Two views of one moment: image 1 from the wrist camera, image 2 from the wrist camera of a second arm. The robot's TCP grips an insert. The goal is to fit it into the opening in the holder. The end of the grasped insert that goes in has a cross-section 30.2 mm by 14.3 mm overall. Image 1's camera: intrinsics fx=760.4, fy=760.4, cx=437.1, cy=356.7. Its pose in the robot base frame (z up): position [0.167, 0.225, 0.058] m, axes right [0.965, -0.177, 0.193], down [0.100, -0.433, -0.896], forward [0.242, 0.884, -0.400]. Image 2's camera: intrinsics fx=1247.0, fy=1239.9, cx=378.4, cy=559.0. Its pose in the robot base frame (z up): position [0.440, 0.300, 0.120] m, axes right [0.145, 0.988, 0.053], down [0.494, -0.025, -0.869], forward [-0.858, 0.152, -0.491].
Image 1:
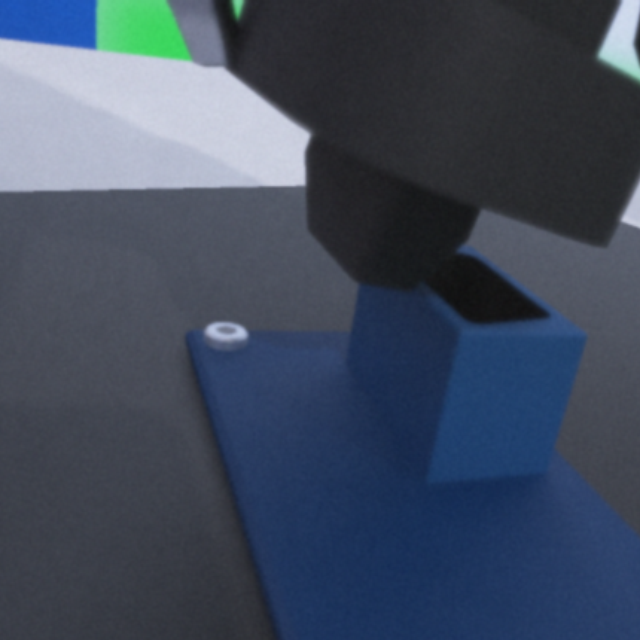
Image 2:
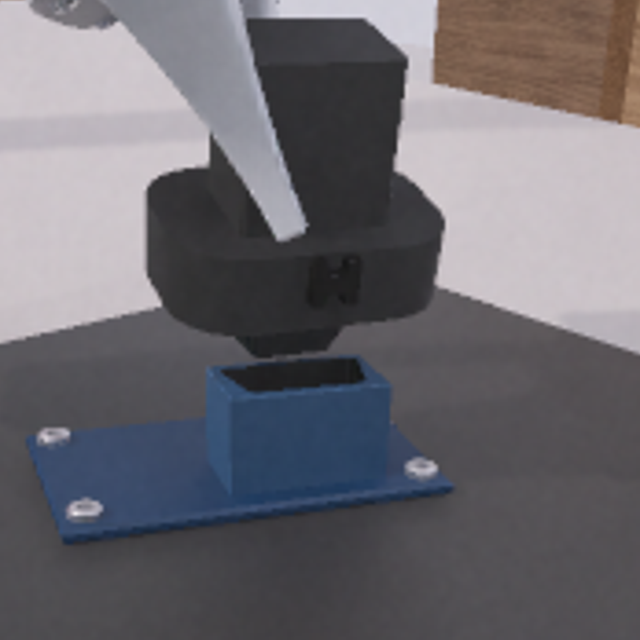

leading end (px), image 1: (360, 261)
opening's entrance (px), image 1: (467, 281)
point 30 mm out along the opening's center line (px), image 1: (517, 57)
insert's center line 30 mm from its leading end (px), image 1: (446, 37)
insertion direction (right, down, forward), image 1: [-0.19, 0.90, 0.40]
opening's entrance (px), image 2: (298, 375)
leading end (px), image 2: (285, 343)
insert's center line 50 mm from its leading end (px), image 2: (304, 119)
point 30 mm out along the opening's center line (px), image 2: (301, 231)
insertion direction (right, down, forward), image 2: [-0.05, 0.87, 0.49]
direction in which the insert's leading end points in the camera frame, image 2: [-0.12, 0.75, 0.65]
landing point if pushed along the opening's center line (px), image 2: (285, 348)
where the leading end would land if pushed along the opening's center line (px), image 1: (358, 270)
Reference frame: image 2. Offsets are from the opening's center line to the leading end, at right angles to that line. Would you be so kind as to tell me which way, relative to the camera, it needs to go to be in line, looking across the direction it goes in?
Toward the camera
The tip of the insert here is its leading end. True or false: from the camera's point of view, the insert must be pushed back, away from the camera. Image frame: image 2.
False
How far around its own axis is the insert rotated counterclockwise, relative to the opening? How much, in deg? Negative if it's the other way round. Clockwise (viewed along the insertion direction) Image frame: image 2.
2.5
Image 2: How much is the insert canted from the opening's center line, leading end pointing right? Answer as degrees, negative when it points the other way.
-3.3
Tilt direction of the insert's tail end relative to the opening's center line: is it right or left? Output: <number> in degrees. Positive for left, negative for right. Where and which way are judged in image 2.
-3.3
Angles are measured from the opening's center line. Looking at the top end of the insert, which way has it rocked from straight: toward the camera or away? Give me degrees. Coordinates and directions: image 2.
Toward the camera, 11.8°
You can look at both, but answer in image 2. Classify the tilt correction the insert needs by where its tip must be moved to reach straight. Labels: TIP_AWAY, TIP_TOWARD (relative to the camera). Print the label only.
TIP_TOWARD
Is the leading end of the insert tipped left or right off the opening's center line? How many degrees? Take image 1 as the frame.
left, 11.3°
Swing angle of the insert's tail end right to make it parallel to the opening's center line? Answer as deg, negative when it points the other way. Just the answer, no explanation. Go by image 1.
-11.3
